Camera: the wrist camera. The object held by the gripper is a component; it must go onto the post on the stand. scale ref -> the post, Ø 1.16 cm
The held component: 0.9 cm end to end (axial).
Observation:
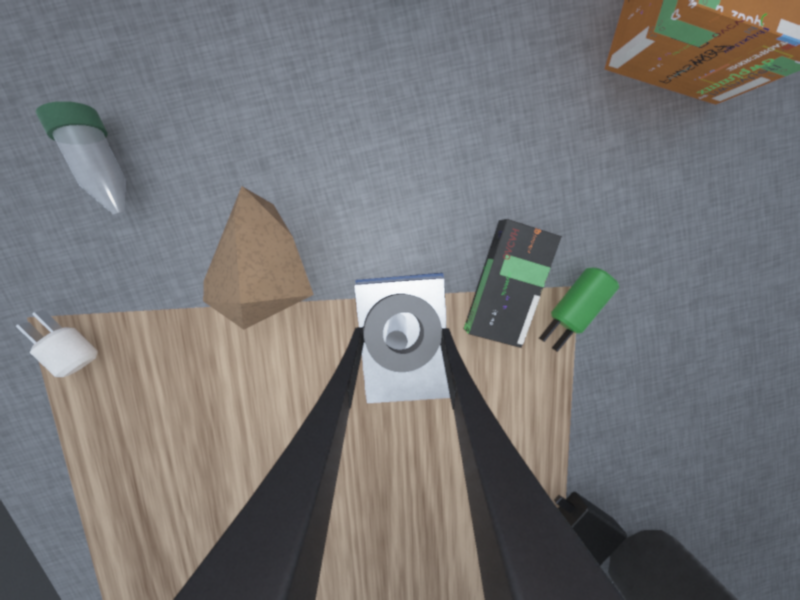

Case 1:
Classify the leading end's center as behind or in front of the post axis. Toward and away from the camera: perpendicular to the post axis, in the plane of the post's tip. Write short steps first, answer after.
Leading end at [400, 330], post at [396, 341]
Gap along the axis ≈ 14.5 mm
Pushed straight on, it lands at [400, 322]
Its miss has a component of 19.4 px toward the viewer
Scale that way ≈ 1.89 px/mm
Offset = 19.4 / 1.89 = 10.3 mm
Answer: In front
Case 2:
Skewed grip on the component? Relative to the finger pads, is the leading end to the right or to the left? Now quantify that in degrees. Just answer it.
Left, 11°
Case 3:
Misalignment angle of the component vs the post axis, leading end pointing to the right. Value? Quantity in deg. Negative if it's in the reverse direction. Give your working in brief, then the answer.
Leading end at [400, 330]
10 mm back along its center line: [404, 333]
If it were straight, that would be at [400, 336]
The difference has a component of 4.1 px to the right
At about 2.32 px/mm, that's 4.1 / 2.32 = 1.8 mm
Its tail end leans asin(1.8 / 10) = 10° that way, so its leading end points to the left
Answer: -10
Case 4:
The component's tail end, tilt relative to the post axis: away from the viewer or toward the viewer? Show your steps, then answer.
Leading end at [400, 330]
10 mm back along its center line: [404, 333]
If it were straight, that would be at [400, 336]
The difference has a component of 2.8 px toward the viewer
At about 2.24 px/mm, that's 2.8 / 2.24 = 1.2 mm
Its tail end leans asin(1.2 / 10) = 7° that way, so its leading end points away from the viewer
Answer: Toward
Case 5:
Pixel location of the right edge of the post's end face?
[407, 341]
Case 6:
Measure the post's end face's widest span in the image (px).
23 px
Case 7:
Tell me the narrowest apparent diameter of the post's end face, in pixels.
21 px
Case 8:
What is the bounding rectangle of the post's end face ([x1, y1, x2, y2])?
[385, 330, 407, 352]
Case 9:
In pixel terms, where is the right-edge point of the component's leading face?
[436, 330]
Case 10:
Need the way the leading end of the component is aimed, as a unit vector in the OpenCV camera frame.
[-0.17, -0.07, 0.98]
